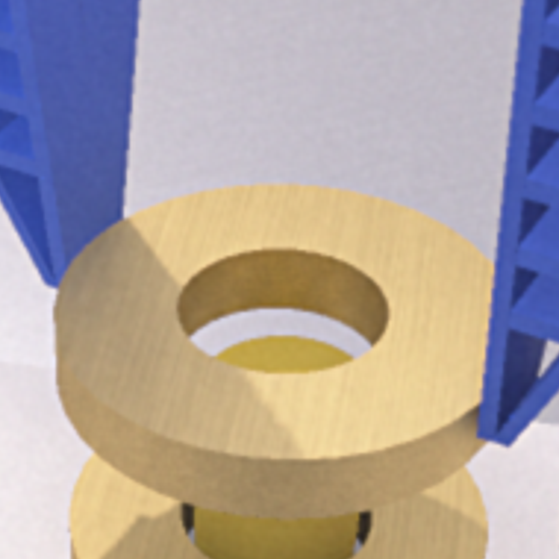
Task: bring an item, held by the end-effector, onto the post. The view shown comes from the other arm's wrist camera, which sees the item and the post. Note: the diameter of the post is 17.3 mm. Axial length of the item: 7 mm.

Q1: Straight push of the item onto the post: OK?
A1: Yes. It's lined up and straight, so guide it straight on.
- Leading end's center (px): (278,369)
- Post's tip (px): (285,387)
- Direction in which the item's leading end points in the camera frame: [0.04, 0.70, 0.71]
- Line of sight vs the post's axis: 51.6 deg
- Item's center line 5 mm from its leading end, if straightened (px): (281,328)
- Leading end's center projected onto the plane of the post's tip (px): (277,384)
